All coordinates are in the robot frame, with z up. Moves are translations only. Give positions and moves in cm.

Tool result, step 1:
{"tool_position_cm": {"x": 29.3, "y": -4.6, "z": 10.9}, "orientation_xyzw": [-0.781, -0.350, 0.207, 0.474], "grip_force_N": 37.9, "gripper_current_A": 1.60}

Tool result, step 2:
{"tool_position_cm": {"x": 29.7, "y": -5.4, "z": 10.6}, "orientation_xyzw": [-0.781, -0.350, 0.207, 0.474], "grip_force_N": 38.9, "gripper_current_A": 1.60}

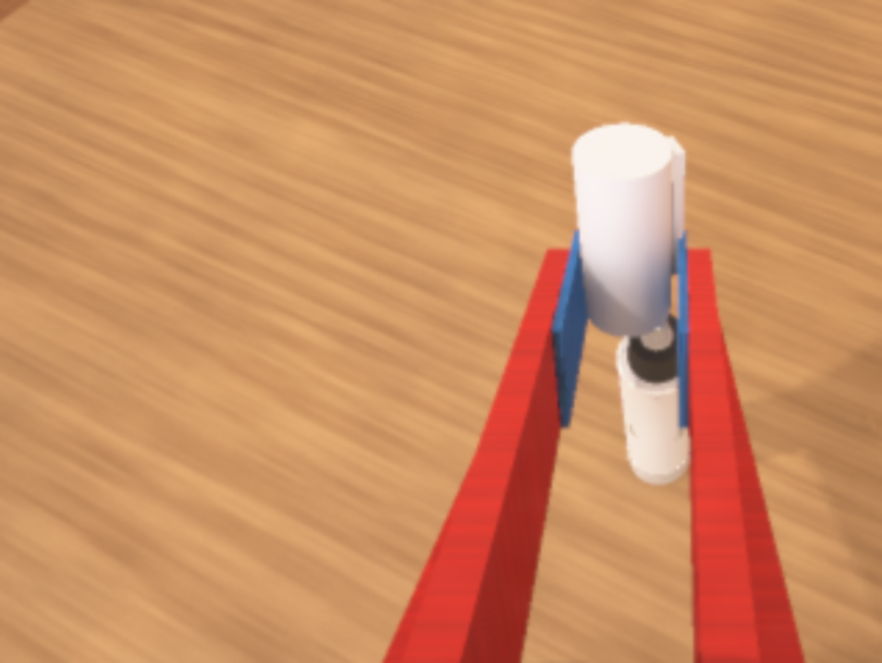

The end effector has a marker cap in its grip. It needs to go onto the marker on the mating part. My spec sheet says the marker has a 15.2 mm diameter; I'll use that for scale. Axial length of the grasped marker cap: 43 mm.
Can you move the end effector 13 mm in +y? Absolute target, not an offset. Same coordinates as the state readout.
{"x": 29.7, "y": -4.1, "z": 10.6}
